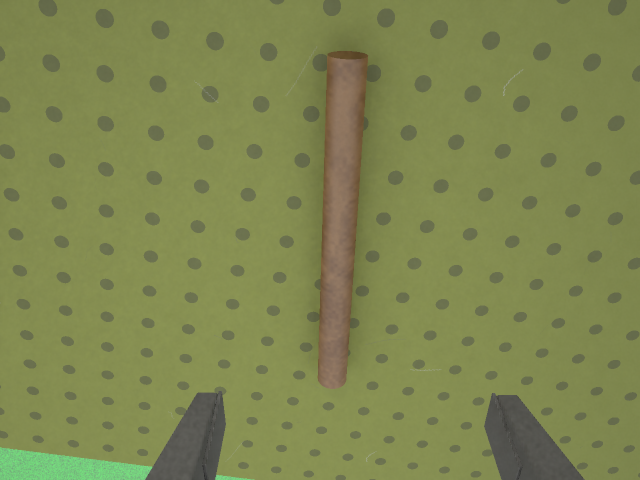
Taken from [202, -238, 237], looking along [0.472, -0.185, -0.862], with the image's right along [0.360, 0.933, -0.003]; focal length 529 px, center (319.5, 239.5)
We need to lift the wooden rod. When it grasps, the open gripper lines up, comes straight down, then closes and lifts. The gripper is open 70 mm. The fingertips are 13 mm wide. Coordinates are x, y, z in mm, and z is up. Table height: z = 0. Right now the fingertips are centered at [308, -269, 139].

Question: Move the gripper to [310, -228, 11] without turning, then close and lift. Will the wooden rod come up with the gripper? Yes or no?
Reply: No

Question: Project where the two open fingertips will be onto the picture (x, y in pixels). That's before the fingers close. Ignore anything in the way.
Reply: [350, 172] and [502, 173]

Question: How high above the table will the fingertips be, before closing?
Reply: 11 mm
